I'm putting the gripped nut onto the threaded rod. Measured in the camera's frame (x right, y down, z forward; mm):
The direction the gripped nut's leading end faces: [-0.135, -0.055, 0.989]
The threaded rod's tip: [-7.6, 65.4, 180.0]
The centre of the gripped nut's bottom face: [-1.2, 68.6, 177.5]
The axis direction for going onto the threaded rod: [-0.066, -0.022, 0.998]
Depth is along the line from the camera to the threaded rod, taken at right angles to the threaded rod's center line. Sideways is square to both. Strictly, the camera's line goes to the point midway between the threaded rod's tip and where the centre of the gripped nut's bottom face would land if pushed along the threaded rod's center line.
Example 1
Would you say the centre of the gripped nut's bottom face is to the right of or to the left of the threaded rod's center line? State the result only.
Right
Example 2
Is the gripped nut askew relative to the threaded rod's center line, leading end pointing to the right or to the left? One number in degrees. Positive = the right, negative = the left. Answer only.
-3.8
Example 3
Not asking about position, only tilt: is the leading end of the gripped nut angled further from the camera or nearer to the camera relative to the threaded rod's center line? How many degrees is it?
Nearer, 2.3 deg
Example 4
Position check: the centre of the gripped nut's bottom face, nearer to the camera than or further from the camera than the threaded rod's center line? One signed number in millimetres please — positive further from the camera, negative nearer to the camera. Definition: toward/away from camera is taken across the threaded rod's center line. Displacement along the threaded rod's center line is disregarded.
3.8
